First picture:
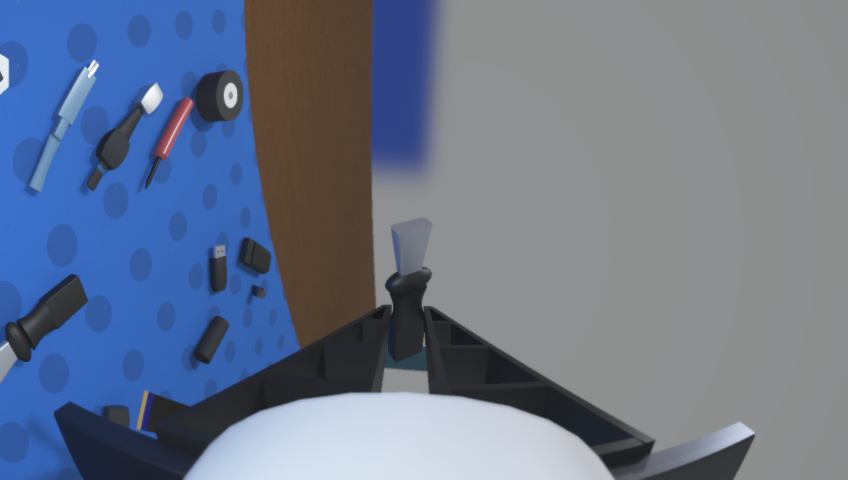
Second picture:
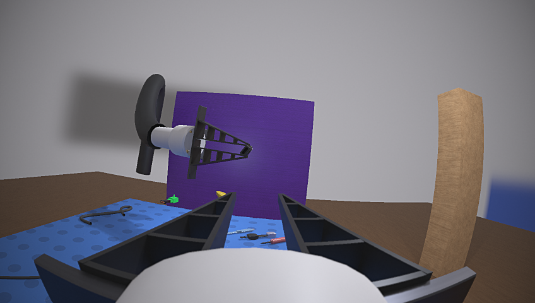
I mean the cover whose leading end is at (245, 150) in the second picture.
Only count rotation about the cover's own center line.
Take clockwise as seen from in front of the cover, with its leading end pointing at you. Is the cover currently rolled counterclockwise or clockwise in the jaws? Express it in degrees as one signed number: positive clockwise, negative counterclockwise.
30

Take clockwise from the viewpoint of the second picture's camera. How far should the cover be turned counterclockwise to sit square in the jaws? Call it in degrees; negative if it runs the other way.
30

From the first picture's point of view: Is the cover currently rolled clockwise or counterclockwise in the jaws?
counterclockwise
